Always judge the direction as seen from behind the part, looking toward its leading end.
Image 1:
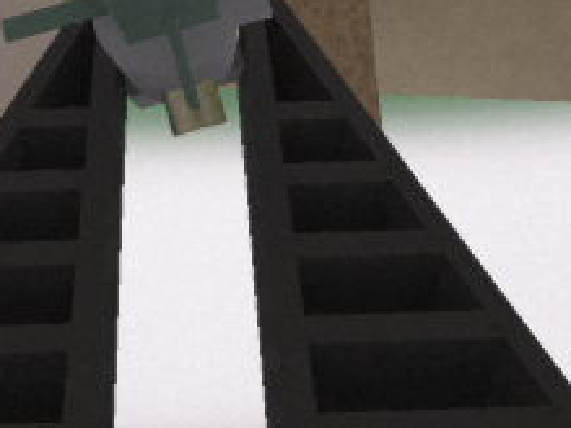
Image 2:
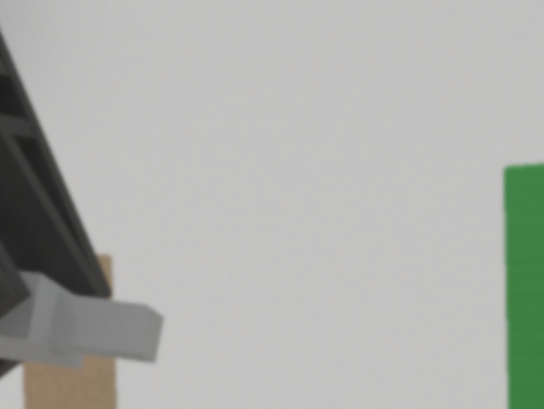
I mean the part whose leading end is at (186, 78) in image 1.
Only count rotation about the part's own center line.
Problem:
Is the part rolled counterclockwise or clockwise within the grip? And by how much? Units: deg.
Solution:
Counterclockwise, 14°

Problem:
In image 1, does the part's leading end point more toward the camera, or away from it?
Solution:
Away
